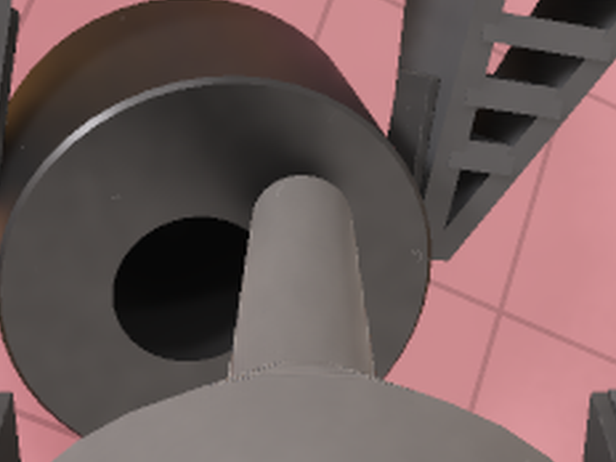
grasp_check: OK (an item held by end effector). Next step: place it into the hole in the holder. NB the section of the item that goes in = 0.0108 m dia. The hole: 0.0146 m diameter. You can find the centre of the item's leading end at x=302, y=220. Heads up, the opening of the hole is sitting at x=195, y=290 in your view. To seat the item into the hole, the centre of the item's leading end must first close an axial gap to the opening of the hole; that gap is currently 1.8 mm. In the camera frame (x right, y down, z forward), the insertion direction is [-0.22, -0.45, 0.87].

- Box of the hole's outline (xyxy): [112, 216, 275, 361]
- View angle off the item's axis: 27 degrees
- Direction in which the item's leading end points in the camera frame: [0.00, -0.47, 0.88]
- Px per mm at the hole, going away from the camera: 9.8
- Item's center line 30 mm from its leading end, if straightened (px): x=397, y=411
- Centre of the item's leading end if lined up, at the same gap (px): x=198, y=300
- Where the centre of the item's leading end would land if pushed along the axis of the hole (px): x=297, y=211

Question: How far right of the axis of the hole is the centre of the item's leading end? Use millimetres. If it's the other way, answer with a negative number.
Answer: 11.0

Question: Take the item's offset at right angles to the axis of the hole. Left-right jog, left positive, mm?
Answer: 11.0 mm

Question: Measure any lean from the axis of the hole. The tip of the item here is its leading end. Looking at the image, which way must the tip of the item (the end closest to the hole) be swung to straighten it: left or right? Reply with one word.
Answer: left

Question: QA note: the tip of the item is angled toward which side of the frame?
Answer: Right

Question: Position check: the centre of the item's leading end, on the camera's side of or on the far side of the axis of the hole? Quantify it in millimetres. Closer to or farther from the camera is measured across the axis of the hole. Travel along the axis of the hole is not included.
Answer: Camera's side, 3.5 mm
